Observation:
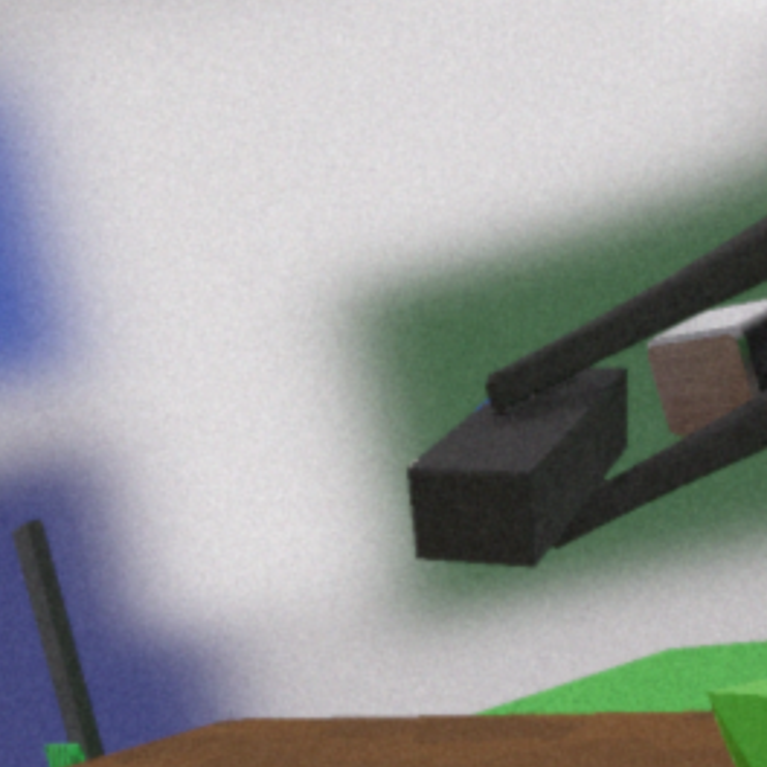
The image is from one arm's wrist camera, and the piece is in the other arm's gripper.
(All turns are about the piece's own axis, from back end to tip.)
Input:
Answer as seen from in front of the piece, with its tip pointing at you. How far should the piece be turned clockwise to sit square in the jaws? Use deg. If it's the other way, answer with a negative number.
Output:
-17.1

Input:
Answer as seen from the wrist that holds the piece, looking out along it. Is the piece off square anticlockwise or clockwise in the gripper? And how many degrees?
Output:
17.1 deg anticlockwise
